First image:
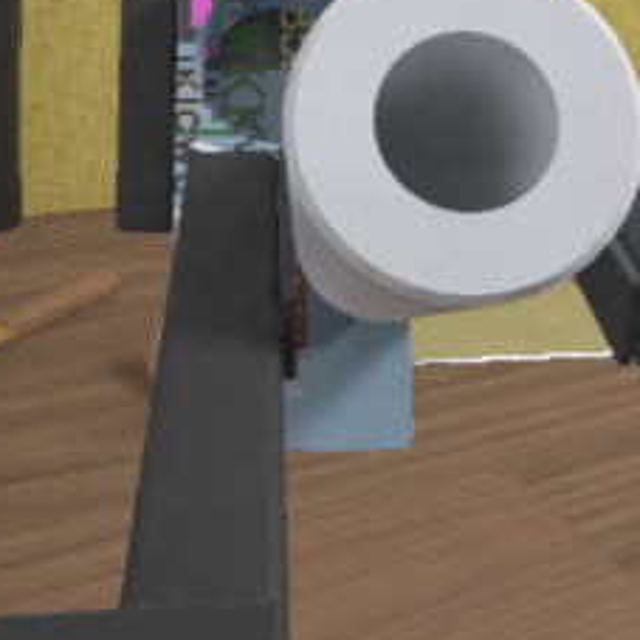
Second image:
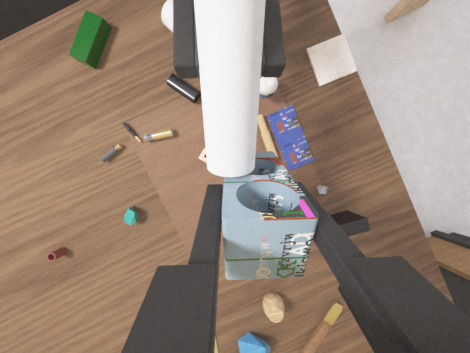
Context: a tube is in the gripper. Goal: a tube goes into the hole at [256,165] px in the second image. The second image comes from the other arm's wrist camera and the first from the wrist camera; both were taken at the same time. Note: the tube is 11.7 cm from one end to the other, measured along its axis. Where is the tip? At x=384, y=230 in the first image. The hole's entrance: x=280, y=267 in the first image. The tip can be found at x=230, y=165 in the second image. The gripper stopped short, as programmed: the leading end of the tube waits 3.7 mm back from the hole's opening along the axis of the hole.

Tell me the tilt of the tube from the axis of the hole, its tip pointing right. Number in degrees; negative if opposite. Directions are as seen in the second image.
-1
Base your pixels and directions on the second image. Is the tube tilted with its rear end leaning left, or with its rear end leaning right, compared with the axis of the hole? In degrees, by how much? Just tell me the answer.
right, 1°
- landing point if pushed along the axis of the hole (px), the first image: x=382, y=231
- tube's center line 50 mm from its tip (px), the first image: x=406, y=201
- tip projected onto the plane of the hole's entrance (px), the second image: x=231, y=169
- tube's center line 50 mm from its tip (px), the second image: x=230, y=101
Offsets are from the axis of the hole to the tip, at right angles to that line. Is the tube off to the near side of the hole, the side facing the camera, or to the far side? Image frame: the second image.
near
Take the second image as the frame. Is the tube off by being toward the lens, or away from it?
Toward the lens, 9.8 mm.
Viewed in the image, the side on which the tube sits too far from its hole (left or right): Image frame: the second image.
Left
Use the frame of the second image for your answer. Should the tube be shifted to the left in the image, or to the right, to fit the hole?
It should be shifted to the right.
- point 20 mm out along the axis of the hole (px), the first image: x=280, y=265
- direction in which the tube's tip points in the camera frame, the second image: [-0.01, 0.88, 0.48]
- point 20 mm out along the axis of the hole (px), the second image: x=257, y=143
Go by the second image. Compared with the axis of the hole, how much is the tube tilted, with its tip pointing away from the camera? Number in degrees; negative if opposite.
2
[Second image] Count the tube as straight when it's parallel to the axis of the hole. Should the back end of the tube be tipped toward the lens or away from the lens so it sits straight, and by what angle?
Away from the lens, 2°
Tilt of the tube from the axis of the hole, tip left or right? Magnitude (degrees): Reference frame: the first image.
right, 1°
